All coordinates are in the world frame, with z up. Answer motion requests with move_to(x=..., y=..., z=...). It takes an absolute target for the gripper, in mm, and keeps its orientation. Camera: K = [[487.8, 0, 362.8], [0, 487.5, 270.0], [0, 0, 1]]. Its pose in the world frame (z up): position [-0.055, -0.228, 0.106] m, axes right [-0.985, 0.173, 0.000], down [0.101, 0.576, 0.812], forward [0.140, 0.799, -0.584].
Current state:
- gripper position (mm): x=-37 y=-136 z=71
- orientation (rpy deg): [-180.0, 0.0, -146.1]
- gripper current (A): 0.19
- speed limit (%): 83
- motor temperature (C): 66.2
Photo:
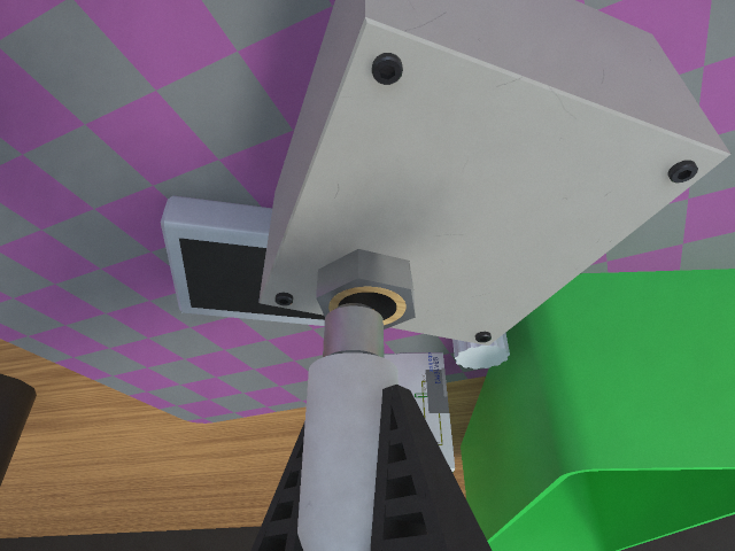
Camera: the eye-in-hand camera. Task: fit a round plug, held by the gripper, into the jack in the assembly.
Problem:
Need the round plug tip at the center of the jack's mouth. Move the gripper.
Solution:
move_to(x=-40, y=-134, z=68)
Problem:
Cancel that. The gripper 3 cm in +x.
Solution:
move_to(x=-7, y=-136, z=71)
